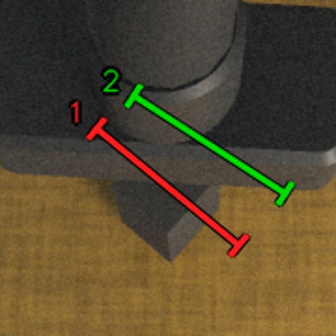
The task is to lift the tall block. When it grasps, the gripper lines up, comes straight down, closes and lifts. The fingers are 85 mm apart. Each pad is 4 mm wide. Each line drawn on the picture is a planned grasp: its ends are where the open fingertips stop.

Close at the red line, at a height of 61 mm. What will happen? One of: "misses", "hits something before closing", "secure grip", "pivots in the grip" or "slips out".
secure grip
